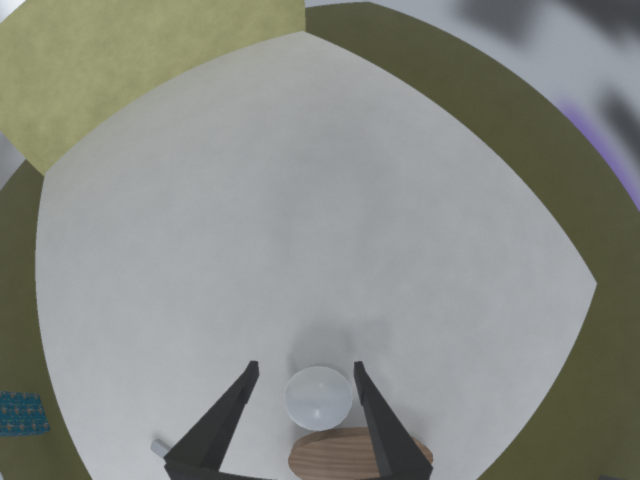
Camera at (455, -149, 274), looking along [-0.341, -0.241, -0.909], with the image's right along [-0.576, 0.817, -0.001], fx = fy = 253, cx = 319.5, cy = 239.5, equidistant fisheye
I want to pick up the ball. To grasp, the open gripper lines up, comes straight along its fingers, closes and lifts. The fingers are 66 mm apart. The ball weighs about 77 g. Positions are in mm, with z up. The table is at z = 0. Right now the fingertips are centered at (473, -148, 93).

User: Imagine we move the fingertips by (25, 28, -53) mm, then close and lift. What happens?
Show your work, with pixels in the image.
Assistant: Open fingertips: (281, 403) and (355, 402)
Their height above the table: 40 mm
Way in: clear.
The fingers overlap it by 22 mm from their tips.
Width at the pads: 58 mm
Once gripped, the pads press on it about 20° from head-on.
Weight: about 77 g
Center of mass: (318, 398)
The pads can hold that.
Answer: It's held firmly, and lifts cleanly.
